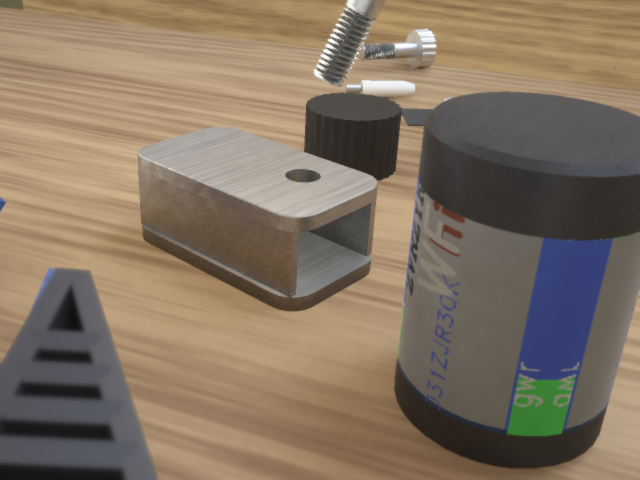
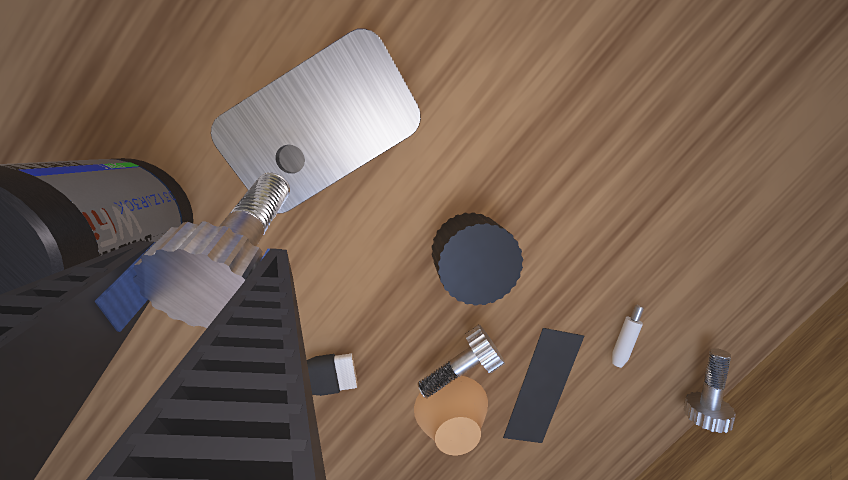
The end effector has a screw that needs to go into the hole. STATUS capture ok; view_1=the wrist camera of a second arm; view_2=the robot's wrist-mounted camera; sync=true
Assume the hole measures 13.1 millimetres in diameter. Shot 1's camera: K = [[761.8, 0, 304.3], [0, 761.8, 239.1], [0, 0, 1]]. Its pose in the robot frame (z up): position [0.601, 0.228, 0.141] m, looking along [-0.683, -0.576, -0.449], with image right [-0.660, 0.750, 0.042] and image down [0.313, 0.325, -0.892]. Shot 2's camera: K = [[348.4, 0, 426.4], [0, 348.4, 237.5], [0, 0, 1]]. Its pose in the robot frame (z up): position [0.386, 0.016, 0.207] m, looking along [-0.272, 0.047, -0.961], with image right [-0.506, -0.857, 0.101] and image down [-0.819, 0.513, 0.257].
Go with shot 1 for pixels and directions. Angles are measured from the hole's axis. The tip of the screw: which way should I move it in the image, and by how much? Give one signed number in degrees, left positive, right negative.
-23°
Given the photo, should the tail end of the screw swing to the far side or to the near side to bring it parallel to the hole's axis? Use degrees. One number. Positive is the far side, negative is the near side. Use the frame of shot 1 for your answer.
-2
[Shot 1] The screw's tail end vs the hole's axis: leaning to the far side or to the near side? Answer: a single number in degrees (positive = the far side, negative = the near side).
2
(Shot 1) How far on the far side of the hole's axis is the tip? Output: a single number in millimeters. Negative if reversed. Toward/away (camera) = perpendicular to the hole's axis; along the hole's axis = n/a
5
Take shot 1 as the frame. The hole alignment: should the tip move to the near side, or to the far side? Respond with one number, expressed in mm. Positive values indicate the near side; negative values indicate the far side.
5
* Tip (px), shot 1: (327, 79)
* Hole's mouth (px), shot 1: (302, 175)
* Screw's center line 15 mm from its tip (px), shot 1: (346, 40)
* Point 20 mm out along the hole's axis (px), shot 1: (305, 123)
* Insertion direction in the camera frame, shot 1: [-0.04, 0.89, 0.45]
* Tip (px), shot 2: (274, 186)
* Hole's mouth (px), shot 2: (290, 159)
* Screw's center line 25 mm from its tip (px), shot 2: (246, 224)
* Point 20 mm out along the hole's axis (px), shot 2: (276, 161)
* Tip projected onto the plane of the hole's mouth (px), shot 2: (298, 177)
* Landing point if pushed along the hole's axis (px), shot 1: (322, 171)
